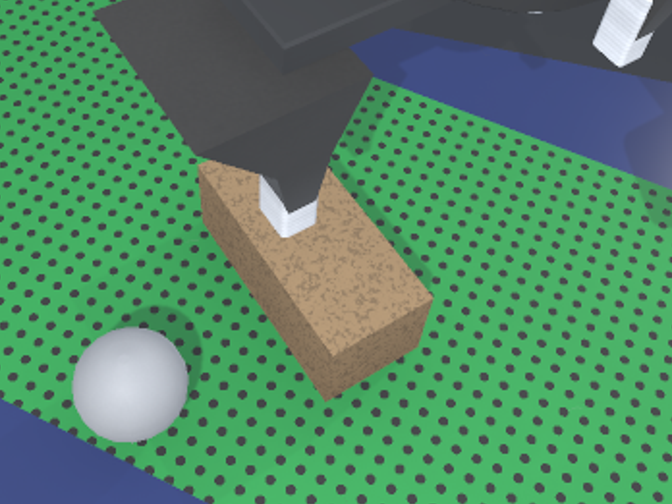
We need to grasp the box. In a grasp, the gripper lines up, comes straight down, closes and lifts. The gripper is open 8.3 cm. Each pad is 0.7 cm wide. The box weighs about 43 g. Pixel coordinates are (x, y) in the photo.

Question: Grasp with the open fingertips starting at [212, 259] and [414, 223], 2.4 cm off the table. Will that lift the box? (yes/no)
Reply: yes
